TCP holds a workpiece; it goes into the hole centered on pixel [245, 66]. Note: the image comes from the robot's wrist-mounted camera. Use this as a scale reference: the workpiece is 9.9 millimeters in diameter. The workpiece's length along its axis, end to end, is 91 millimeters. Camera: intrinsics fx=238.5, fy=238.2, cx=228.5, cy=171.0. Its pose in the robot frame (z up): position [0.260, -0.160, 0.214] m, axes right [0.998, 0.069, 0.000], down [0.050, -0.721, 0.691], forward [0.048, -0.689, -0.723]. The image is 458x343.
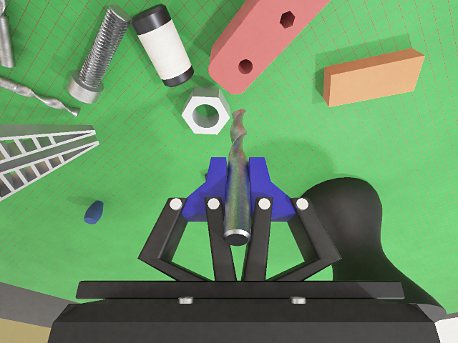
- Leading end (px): [239, 112]
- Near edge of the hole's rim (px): [244, 59]
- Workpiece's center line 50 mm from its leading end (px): [238, 163]
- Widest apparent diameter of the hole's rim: 15 px
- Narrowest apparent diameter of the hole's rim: 14 px
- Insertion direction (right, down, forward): [0.00, -0.69, 0.72]
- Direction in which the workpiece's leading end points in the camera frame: [0.04, -0.67, 0.74]
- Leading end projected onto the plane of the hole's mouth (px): [237, 87]

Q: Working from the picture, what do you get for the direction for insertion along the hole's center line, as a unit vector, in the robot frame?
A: [0.00, 0.00, -1.00]

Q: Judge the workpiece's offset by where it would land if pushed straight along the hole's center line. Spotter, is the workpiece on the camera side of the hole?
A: No

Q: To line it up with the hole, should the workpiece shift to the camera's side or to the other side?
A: the camera's side

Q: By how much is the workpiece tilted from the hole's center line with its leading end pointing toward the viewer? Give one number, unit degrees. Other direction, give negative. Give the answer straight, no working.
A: -2

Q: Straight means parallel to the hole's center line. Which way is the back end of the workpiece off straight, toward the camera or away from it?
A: Toward the camera, by 2°.

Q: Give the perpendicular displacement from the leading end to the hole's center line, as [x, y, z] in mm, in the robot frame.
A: [4.1, 14.9, 0.0]

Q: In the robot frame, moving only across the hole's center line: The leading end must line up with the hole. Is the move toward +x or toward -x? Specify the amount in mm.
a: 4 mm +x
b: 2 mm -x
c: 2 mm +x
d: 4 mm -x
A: a

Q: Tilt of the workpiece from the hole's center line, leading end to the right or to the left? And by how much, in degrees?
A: Right, 2 degrees

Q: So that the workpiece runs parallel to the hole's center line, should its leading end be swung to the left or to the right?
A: Left

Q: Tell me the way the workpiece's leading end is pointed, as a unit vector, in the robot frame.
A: [0.04, -0.03, -1.00]
